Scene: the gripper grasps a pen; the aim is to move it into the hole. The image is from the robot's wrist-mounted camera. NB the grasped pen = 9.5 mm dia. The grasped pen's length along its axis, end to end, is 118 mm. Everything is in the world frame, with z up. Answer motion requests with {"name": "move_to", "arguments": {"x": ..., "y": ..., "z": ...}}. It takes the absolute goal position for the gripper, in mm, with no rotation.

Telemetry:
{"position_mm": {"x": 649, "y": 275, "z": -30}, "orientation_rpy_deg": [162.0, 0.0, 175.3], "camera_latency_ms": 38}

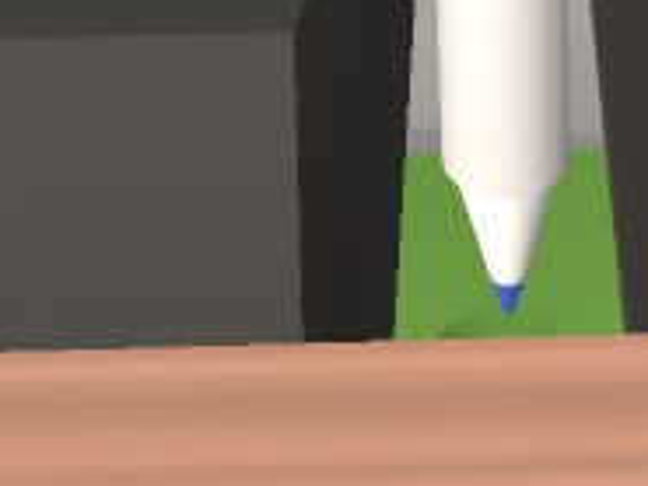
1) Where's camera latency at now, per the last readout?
38 ms
